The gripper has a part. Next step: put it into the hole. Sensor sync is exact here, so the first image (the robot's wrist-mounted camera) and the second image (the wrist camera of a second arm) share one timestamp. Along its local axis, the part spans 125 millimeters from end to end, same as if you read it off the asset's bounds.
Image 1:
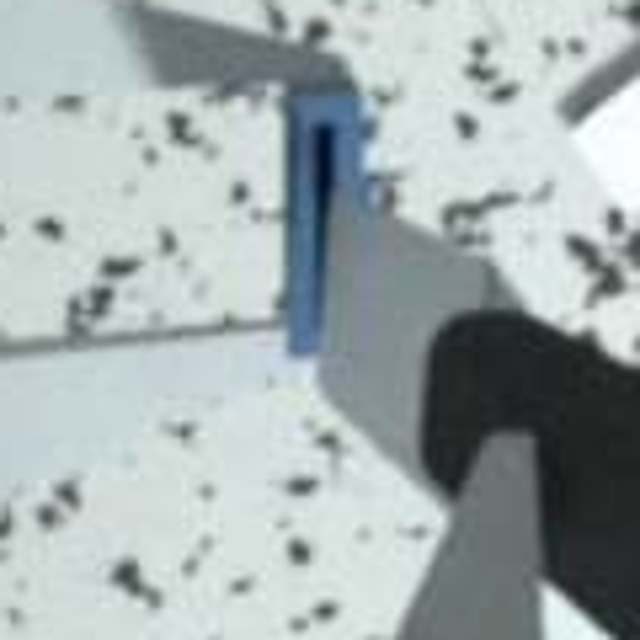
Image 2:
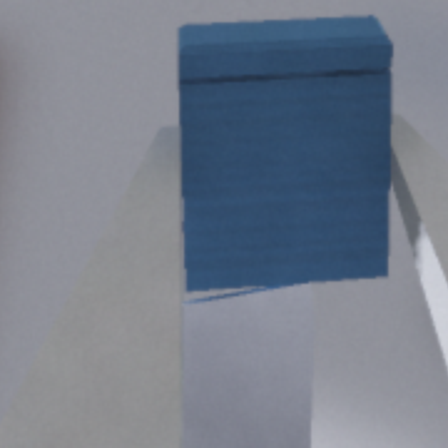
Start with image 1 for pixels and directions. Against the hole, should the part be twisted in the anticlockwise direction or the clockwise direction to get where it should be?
anticlockwise

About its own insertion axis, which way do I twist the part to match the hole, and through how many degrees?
Counterclockwise, through 6 degrees.

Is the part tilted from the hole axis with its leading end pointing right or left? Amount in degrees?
Left, 13 deg

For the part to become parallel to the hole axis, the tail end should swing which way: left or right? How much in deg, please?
Left, 13 deg

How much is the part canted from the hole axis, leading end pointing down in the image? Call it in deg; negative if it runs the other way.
1

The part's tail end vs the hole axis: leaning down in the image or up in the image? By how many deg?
Up, 1 deg

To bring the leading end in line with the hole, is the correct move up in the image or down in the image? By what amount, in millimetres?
Up, 6.4 mm
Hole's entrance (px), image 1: [325, 225]
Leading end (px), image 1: [325, 288]
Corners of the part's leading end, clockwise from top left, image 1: [331, 196], [336, 196], [320, 380], [314, 380]
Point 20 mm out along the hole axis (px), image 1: [331, 257]
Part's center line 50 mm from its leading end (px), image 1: [467, 385]
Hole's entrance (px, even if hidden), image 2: [284, 263]
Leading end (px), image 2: [244, 292]
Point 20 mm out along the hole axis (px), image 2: [285, 373]
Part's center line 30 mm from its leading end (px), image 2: [246, 415]
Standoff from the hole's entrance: 4.5 mm
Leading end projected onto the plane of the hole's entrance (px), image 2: [243, 267]
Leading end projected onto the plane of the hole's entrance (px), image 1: [324, 280]

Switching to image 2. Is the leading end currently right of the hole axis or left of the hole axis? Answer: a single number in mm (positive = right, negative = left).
-6.4

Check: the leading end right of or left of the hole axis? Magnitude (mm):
Left, 6.4 mm

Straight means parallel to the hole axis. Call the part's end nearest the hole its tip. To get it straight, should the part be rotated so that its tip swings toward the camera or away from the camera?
Away from the camera

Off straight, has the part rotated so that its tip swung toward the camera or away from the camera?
Toward the camera
